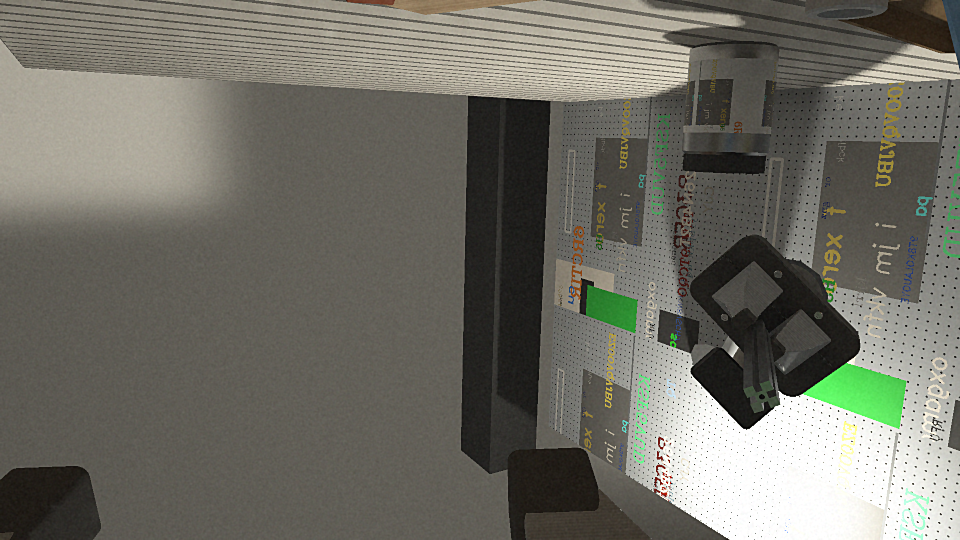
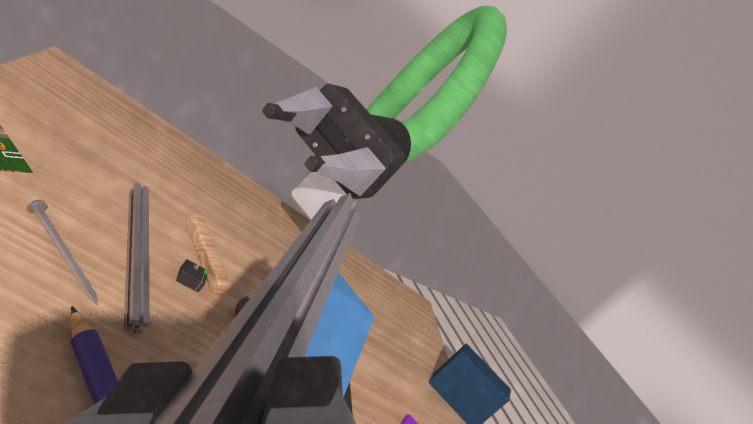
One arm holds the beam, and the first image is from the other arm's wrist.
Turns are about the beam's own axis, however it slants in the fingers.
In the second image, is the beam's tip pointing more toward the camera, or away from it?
away
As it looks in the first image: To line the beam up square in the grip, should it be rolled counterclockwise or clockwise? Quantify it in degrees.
counterclockwise, 19°
